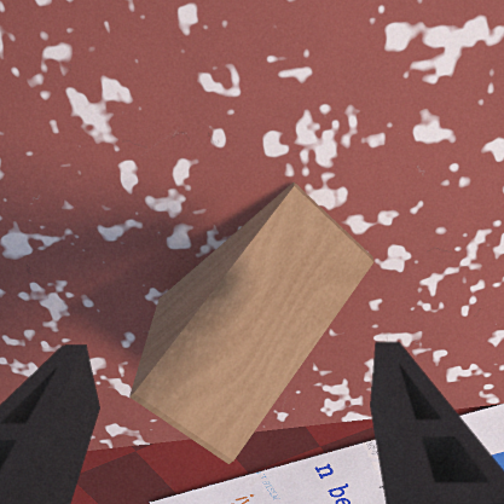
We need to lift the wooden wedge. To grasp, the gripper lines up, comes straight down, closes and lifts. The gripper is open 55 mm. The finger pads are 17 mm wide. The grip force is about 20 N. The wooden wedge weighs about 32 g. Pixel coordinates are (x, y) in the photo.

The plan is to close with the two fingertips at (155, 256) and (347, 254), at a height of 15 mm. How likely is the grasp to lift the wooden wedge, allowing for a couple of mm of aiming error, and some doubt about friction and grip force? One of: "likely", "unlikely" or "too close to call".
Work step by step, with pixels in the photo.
Way in: clear.
The fingers overlap it by 11 mm from their tips.
They meet a corner or a slope.
That's too steep for friction to hold.
Answer: unlikely
